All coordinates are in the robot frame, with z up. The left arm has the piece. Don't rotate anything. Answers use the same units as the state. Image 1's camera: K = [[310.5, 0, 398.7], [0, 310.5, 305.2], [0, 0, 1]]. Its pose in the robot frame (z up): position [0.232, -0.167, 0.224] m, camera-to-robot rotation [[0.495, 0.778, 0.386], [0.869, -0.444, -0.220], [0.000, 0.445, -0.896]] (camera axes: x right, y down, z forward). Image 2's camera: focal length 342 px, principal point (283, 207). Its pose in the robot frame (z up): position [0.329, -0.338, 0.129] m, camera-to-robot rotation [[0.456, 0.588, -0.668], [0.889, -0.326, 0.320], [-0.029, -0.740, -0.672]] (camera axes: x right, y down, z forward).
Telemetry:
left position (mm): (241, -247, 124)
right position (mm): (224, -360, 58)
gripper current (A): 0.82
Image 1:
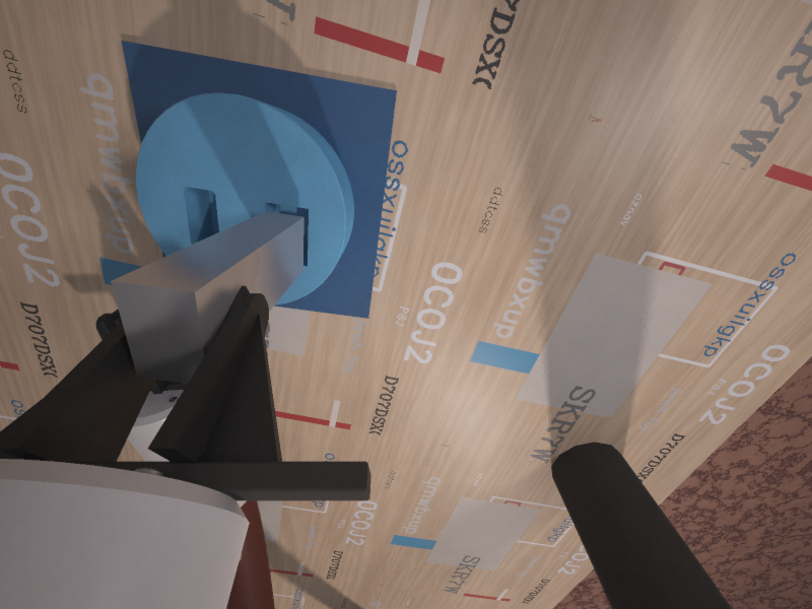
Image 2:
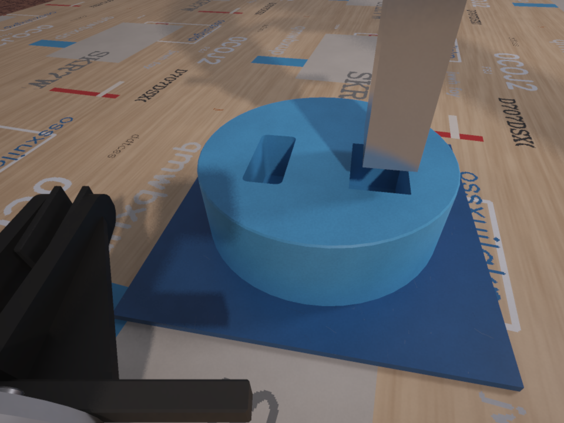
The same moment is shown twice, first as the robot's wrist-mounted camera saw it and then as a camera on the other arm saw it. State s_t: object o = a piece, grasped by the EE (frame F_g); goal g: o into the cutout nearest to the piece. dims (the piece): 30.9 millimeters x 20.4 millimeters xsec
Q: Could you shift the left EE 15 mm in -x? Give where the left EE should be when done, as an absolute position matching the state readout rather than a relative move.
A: (226, -247, 124)
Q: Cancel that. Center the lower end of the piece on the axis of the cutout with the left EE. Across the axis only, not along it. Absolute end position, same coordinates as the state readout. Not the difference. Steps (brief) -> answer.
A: Now at (241, -247, 124)
Move by (-2, -1, 0)
x: 241 - 2 = 239
y: -247 - 1 = -248
z: 124 + 0 = 124
=> (239, -248, 124)
